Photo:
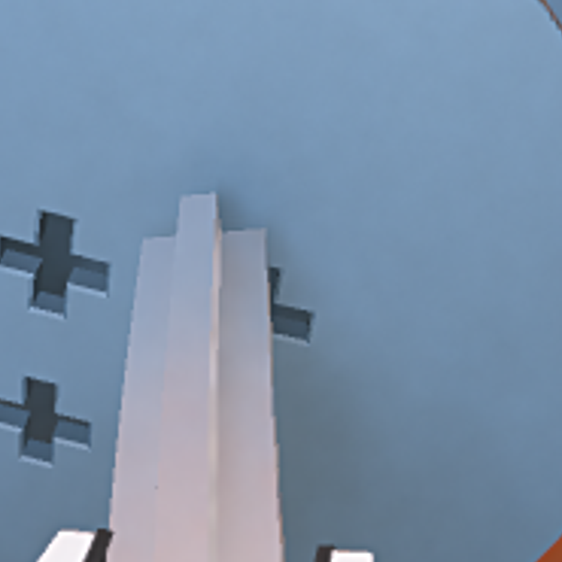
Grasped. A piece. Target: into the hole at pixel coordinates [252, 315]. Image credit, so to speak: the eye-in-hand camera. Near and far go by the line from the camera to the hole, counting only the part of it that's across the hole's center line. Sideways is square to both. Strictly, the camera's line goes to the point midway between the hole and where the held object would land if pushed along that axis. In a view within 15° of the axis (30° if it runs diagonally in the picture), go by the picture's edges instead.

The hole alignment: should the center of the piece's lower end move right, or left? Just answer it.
right

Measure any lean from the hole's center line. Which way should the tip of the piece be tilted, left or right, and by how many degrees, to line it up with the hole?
Right, 8 degrees

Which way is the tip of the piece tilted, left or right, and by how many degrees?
Left, 8 degrees

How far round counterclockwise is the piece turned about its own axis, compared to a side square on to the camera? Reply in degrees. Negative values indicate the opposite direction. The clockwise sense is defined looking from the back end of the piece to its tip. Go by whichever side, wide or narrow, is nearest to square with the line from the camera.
10

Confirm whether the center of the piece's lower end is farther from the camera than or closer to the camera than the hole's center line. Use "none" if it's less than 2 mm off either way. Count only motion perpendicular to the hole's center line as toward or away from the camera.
closer

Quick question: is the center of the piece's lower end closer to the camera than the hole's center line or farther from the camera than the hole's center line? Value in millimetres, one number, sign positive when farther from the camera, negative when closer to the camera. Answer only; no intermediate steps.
-17.6

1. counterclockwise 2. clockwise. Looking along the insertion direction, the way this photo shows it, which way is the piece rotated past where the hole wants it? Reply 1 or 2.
1

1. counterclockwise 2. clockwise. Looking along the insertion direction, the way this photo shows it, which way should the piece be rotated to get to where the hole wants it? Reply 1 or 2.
2

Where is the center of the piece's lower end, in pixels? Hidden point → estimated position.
[205, 248]

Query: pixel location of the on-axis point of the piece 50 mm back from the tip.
[198, 430]

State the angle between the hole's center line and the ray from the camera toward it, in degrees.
35°

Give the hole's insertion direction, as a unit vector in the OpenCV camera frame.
[-0.09, -0.44, 0.89]

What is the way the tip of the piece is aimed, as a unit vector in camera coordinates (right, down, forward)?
[-0.23, -0.46, 0.86]

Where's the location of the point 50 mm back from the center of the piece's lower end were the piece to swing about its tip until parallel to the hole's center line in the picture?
[151, 424]

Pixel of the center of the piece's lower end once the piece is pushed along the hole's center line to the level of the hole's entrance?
[213, 224]

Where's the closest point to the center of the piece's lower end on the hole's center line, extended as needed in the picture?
[246, 341]
